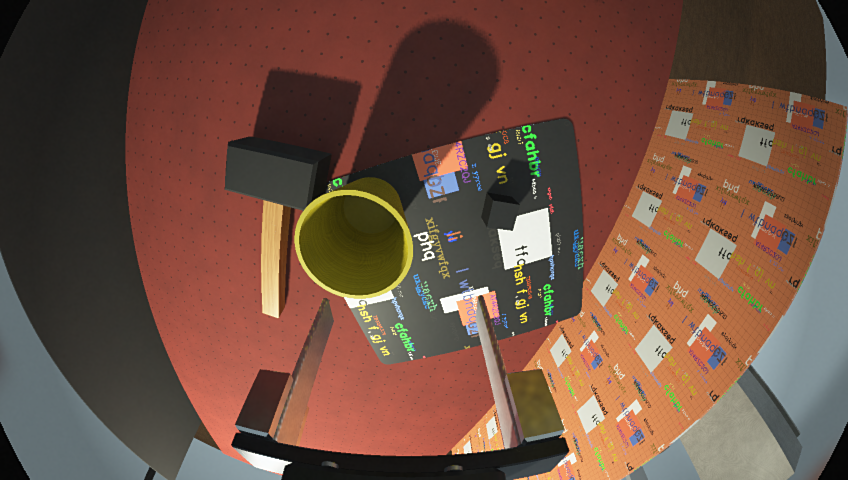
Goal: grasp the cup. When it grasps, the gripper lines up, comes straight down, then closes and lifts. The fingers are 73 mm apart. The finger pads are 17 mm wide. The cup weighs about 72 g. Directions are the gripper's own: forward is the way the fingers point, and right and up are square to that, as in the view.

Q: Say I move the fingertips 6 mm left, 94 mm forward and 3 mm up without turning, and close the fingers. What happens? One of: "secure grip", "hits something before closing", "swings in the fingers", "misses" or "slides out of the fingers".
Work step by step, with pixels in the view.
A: Open fingertips: [354, 230] and [447, 227]
Their height above the table: 58 mm
Way in: clear.
The fingers overlap it by 31 mm from their tips.
Width at the pads: 7 mm
Once gripped, the pads press on it about 10° from head-on.
Weight: about 72 g
Center of mass: [363, 223], 38 mm horizontally from the middle of where it's gripped
The pads can hold that.
Answer: secure grip
